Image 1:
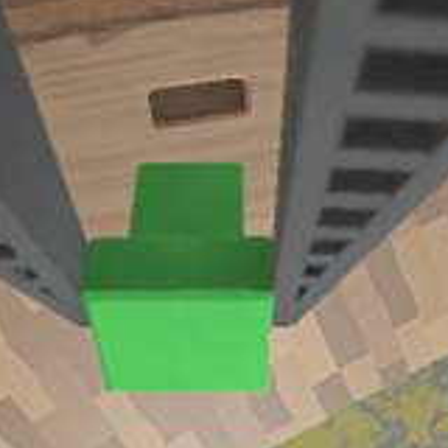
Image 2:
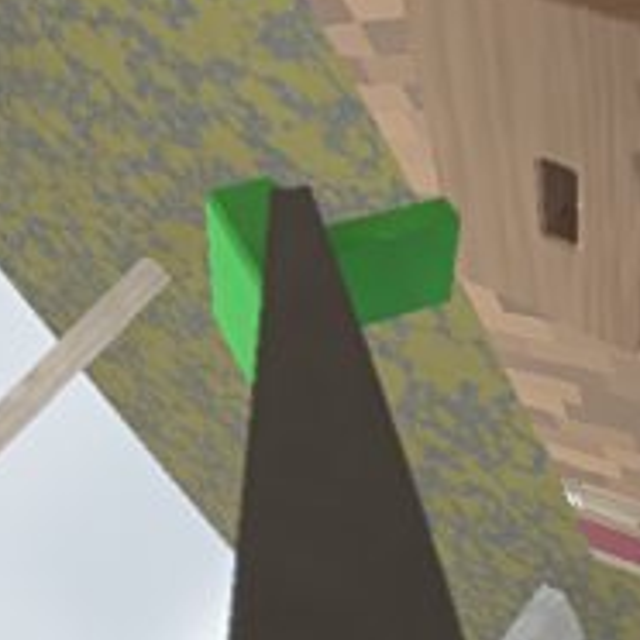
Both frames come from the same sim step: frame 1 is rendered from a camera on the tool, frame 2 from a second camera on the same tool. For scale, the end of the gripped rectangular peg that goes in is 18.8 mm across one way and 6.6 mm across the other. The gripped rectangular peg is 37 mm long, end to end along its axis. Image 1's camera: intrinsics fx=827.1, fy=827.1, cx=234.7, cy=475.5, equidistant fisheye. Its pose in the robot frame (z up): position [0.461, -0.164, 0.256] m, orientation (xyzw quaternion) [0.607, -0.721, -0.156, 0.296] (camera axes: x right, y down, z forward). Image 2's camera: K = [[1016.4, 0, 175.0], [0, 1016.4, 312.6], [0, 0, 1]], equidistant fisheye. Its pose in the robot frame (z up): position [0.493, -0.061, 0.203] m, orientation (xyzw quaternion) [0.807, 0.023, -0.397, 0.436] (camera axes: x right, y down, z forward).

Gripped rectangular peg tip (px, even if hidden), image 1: [191, 174]
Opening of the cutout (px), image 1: [199, 101]
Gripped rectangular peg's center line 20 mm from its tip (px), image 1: [186, 260]
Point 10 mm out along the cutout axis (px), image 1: [209, 111]
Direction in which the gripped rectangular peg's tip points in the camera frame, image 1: [0.01, -0.91, 0.42]
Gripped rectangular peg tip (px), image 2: [448, 249]
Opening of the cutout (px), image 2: [558, 206]
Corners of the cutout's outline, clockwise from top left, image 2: [537, 159], [574, 173], [577, 250], [543, 236]
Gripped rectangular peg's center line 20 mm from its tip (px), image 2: [338, 279]
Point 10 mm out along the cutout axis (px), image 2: [530, 242]
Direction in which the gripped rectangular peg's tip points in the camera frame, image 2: [0.95, -0.25, 0.17]
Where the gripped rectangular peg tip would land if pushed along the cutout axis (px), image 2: [518, 163]
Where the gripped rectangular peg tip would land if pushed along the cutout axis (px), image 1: [169, 144]

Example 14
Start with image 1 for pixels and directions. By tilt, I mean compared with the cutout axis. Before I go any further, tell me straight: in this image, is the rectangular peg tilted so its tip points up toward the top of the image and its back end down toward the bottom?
Yes

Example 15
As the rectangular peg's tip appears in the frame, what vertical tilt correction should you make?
Tip tilted down

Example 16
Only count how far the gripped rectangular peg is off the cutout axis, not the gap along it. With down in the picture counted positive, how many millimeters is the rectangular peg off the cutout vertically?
8.5 mm

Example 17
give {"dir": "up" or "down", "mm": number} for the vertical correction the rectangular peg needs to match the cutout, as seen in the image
{"dir": "up", "mm": 8.5}

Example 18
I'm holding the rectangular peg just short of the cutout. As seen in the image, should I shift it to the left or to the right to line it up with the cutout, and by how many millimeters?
To the right, 6.2 mm

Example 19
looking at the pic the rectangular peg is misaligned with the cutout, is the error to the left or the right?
to the left

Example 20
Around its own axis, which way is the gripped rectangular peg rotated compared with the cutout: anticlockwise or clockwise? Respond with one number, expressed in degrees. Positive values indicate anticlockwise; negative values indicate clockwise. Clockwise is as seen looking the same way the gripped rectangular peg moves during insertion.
-2

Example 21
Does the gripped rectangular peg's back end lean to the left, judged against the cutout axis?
Yes

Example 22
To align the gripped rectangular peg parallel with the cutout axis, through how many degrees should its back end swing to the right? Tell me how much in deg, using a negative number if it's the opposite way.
+13

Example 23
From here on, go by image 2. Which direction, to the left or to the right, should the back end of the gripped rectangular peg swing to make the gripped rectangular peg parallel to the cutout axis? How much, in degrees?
Right, 31°

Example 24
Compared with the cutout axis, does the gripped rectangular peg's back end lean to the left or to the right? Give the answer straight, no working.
Left
